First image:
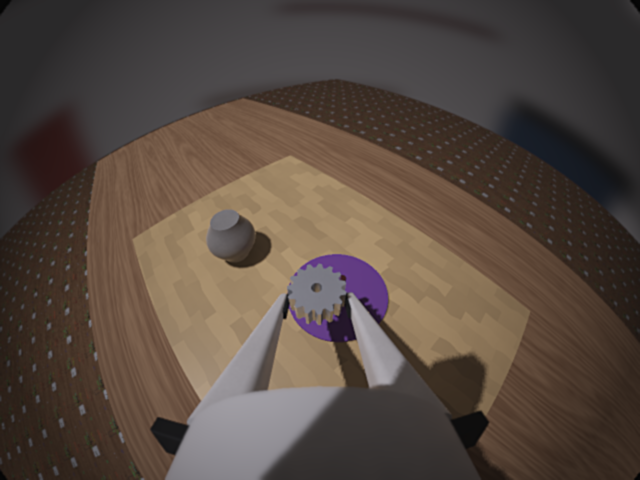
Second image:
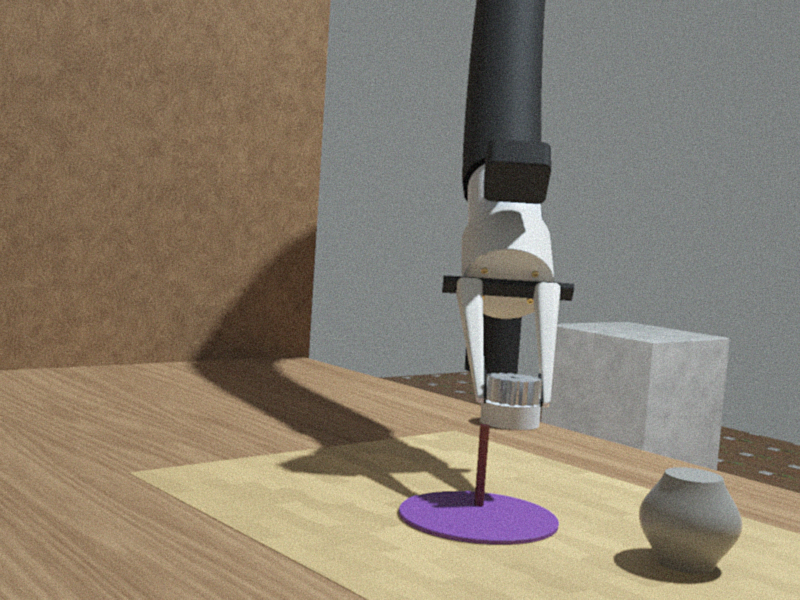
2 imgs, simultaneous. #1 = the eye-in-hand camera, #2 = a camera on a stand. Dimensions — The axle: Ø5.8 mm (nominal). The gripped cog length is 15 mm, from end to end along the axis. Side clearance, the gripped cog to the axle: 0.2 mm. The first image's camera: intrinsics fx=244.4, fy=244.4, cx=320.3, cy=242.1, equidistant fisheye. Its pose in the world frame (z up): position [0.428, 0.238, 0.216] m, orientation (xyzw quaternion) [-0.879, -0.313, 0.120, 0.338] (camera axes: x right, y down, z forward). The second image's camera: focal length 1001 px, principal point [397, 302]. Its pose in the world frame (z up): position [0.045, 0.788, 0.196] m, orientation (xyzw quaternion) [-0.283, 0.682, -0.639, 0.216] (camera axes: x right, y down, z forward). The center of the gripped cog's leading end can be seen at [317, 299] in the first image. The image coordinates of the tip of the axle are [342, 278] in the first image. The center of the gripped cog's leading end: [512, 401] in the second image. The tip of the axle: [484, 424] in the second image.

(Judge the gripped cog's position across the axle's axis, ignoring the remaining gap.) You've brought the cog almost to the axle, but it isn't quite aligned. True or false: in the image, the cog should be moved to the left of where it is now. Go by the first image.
False
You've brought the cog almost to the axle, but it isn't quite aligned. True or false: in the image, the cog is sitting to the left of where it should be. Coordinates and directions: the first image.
True
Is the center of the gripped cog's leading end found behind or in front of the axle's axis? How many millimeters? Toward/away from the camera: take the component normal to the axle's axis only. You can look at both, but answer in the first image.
24 mm in front
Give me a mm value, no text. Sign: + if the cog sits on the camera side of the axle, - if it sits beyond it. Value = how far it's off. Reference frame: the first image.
24
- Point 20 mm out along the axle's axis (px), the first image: [344, 260]
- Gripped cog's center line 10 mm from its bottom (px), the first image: [316, 291]
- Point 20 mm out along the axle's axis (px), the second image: [487, 391]
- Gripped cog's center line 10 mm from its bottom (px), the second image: [514, 384]
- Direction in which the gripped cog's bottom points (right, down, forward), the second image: [-0.07, 0.99, 0.08]
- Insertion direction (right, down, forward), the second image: [-0.07, 0.99, 0.09]
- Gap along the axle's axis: 11 mm
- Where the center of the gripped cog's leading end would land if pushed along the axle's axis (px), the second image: [511, 419]
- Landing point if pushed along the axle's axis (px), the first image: [317, 308]
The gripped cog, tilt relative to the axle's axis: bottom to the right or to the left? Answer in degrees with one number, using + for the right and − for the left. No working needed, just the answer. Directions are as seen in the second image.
0
